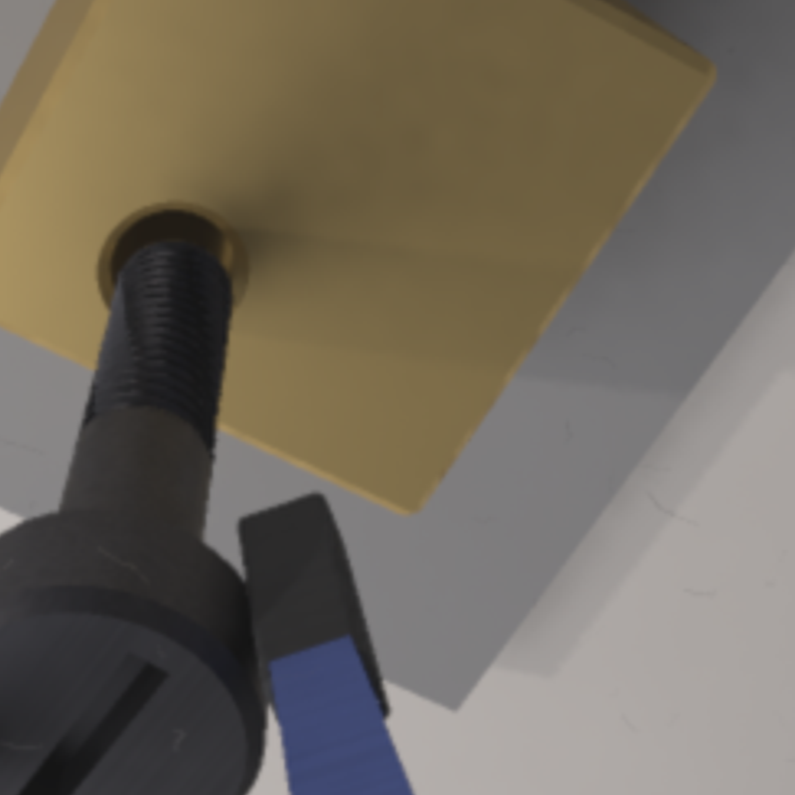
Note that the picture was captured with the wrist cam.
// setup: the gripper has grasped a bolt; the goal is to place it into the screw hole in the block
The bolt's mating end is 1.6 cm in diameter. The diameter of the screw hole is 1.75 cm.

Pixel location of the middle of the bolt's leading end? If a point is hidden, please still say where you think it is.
(176, 289)

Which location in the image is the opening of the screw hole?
(173, 272)

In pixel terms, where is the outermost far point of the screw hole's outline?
(180, 329)

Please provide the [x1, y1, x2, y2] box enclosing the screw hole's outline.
[110, 214, 235, 329]

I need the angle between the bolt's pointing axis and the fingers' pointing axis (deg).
9

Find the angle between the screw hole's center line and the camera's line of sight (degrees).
24

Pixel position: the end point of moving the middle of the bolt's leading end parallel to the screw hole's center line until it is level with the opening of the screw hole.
(174, 275)

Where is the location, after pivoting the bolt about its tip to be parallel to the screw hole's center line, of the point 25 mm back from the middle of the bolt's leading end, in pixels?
(187, 375)

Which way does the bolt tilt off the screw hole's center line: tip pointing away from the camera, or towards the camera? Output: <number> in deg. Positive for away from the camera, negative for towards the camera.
-3

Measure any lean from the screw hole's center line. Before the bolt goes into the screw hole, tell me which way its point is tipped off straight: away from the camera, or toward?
Toward

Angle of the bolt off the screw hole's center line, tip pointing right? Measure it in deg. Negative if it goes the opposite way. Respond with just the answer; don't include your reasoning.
9
